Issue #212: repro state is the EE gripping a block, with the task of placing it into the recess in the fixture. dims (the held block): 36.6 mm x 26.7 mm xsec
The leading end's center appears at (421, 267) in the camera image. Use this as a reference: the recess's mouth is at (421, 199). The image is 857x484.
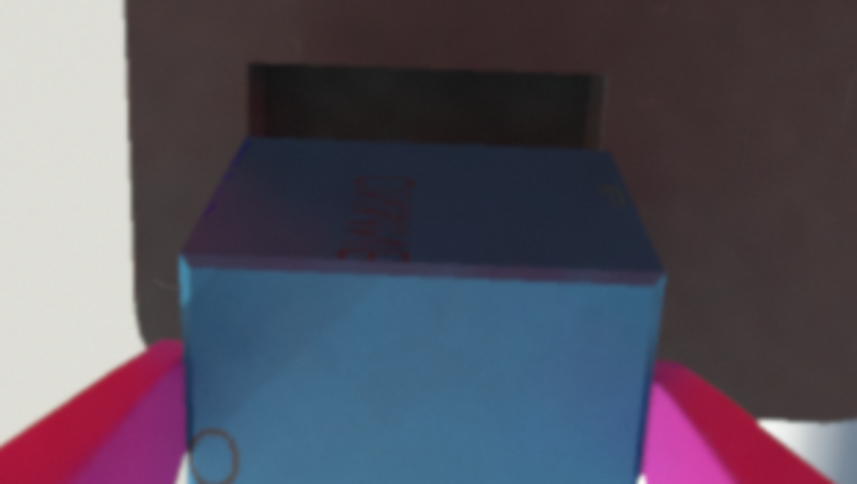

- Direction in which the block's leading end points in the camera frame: [0.05, -0.40, 0.91]
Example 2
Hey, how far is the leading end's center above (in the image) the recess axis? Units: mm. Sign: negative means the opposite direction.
-5.8
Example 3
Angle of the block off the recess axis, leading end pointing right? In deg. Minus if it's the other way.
0
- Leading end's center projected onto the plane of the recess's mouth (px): (422, 252)
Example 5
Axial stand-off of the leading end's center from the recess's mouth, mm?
Can't tell exactly from nearly end-on: roughly 0 to 14 mm. A side view would settle it.
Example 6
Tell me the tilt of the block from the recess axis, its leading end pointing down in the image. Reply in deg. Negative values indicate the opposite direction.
-4
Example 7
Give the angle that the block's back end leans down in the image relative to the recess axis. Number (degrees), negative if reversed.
4
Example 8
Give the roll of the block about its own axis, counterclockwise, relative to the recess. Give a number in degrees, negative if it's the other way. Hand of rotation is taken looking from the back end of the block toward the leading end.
0
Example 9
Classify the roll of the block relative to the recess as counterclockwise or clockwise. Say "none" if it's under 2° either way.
none
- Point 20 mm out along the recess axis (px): (419, 246)
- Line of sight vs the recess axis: 13°
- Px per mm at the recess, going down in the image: 9.1
